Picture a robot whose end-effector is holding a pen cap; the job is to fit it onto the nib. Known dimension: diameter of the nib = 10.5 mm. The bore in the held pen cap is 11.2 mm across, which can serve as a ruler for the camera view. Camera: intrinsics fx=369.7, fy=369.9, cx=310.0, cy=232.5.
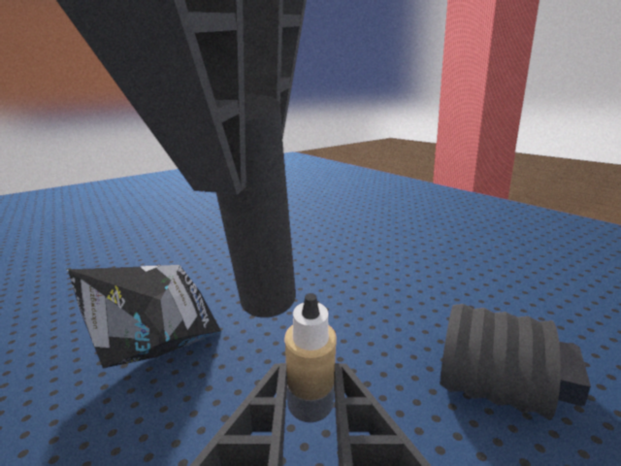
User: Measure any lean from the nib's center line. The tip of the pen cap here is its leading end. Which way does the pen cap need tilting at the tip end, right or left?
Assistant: Left

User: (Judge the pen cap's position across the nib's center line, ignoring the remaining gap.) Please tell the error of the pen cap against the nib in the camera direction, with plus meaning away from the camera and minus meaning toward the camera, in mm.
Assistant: -1.9 mm

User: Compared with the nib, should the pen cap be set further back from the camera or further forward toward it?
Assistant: Further back

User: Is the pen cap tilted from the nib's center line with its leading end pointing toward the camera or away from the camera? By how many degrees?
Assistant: 7° away

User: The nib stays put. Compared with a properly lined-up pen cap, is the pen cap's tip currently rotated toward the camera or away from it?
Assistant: The tip is rotated 7° away from the camera.
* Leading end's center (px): (268, 296)
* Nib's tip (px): (310, 296)
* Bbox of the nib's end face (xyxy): [304, 293, 316, 300]
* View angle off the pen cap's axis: 44°
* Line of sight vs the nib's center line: 50°
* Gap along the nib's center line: 0.0023 m
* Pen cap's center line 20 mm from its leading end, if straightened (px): (263, 229)
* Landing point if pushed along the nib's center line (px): (268, 303)
